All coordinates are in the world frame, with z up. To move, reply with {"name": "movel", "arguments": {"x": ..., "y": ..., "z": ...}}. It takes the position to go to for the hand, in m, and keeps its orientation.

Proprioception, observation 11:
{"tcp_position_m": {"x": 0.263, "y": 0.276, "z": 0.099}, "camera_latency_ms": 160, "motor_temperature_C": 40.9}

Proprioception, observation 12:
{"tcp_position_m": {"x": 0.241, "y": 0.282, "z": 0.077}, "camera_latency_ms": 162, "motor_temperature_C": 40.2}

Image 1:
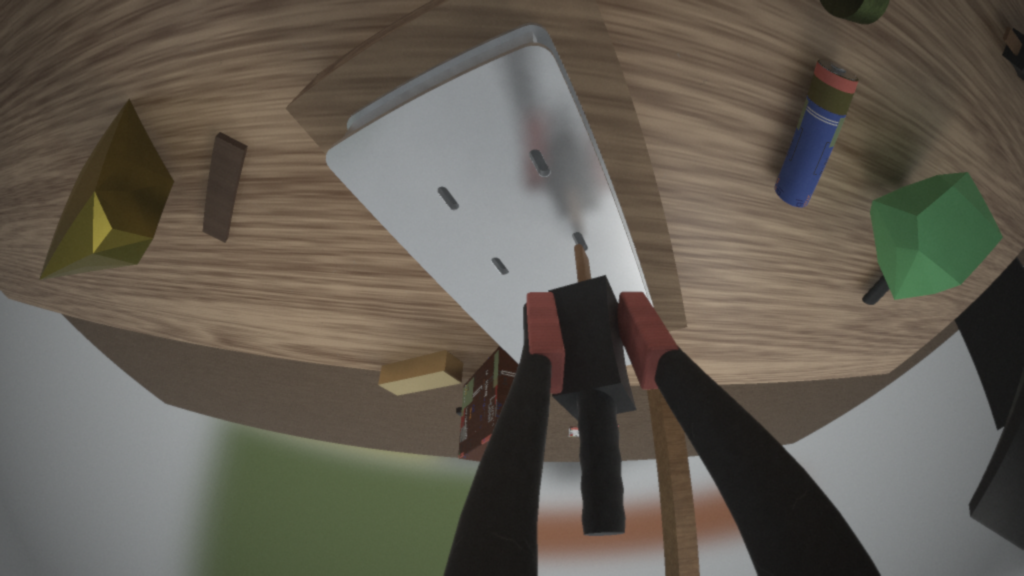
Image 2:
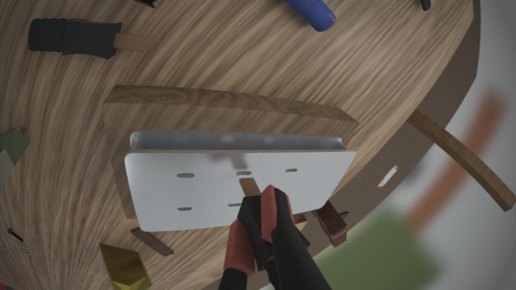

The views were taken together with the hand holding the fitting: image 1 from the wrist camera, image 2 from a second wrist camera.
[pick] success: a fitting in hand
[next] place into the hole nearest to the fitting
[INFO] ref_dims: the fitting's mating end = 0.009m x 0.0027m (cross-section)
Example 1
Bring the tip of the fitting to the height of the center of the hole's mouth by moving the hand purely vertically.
{"name": "movel", "arguments": {"x": 0.241, "y": 0.282, "z": 0.072}}
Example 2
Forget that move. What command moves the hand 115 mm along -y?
{"name": "movel", "arguments": {"x": 0.241, "y": 0.167, "z": 0.077}}
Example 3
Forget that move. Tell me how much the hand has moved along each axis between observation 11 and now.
{"x": -0.022, "y": 0.006, "z": -0.022}
